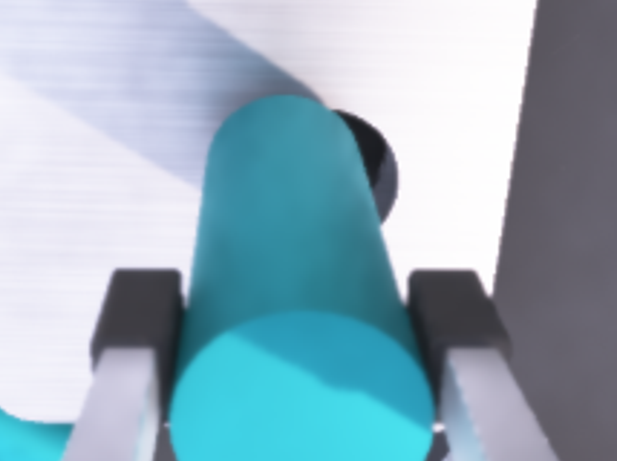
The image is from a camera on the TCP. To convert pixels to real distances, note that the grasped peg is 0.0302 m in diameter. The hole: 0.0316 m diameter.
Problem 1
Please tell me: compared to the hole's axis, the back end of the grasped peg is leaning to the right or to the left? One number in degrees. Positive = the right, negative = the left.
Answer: 0.0

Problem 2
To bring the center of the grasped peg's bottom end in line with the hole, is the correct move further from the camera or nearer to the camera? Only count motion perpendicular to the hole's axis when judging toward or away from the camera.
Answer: further

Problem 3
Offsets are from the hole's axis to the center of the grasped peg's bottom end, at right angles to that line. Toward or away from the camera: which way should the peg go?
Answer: Away from the camera

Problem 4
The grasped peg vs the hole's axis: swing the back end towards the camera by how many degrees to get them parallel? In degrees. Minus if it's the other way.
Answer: 0.0

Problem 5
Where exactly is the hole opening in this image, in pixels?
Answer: (321, 184)

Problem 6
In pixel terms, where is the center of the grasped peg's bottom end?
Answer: (283, 170)

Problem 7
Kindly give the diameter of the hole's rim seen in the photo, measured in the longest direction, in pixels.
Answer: 156 px

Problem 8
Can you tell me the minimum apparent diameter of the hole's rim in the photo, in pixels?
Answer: 144 px

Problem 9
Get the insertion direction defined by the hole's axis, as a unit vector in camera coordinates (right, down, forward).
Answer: [0.00, -0.43, 0.90]

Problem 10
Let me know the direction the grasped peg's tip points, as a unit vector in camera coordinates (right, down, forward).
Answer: [0.00, -0.43, 0.90]

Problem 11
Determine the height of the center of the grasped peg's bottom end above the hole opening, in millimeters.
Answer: 6.8 mm

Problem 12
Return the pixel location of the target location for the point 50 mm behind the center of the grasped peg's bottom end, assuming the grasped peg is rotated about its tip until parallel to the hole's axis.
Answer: (291, 287)
